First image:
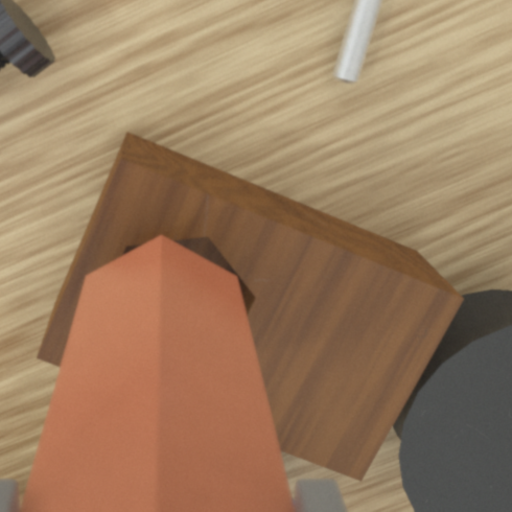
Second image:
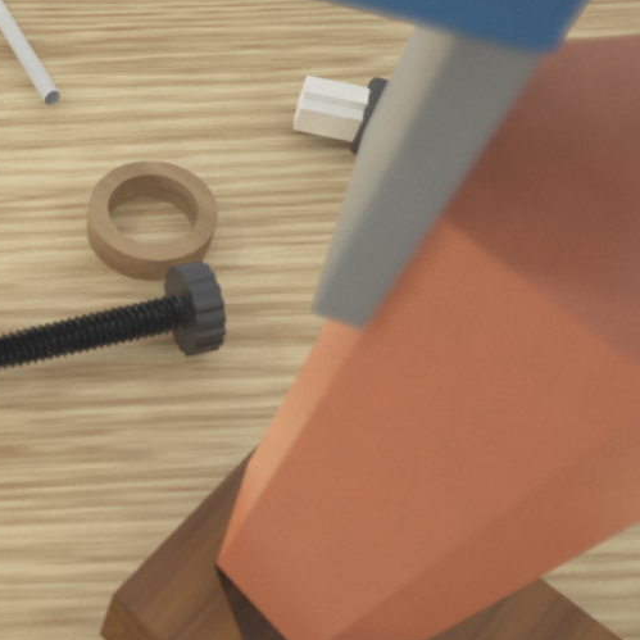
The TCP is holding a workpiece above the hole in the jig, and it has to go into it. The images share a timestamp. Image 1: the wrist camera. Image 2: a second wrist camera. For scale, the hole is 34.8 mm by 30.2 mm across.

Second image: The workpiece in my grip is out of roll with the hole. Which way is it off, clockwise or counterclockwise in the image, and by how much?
Counterclockwise, by 23°.
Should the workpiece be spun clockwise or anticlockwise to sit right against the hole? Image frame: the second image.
clockwise
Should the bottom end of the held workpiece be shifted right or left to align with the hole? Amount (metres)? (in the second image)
0.002 m right
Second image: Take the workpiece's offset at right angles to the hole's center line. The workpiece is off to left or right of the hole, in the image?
Left
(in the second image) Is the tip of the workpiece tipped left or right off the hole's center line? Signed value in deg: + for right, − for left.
0
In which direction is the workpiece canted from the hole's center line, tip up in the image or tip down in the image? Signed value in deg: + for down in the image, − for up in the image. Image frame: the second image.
0
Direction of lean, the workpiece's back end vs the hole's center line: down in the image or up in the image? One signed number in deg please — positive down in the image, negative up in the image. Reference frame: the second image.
0
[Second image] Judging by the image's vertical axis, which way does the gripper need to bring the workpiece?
Down
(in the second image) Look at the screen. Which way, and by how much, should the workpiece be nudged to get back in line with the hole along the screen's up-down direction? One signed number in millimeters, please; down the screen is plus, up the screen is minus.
+4 mm
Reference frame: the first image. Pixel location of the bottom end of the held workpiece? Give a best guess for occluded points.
[161, 316]
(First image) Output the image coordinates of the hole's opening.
[175, 306]
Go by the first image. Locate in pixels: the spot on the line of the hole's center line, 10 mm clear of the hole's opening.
[176, 329]
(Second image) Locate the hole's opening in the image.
[325, 593]
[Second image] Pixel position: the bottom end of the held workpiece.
[332, 547]
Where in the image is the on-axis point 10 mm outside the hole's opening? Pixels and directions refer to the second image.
[347, 574]
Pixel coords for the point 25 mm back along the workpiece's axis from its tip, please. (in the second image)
[399, 478]
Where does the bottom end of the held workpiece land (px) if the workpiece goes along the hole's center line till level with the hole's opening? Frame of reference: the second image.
[310, 569]
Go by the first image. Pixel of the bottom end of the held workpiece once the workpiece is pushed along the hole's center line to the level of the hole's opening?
[161, 293]
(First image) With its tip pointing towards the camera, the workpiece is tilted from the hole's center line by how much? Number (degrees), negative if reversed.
0
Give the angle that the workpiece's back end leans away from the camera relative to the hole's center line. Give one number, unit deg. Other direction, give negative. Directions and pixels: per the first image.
0
